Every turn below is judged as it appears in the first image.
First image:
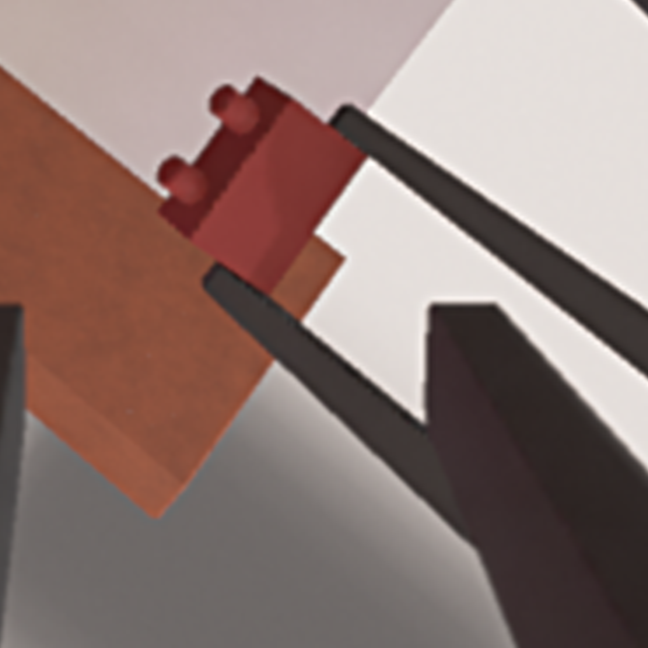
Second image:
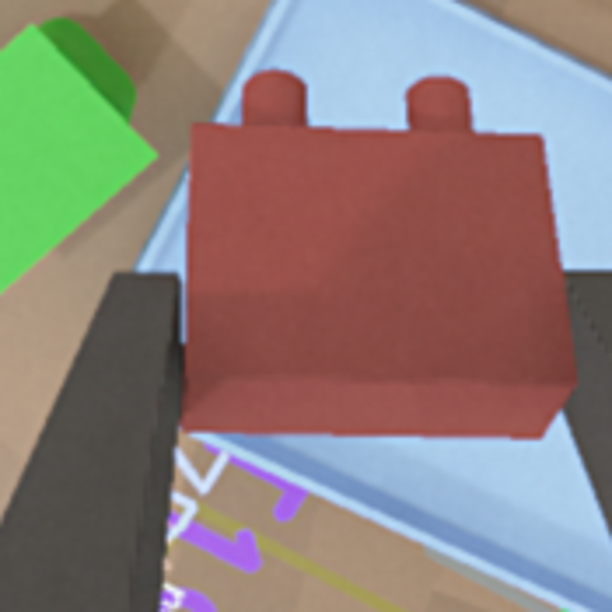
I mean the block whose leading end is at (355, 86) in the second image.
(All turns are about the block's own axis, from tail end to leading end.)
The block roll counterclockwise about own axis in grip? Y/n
yes
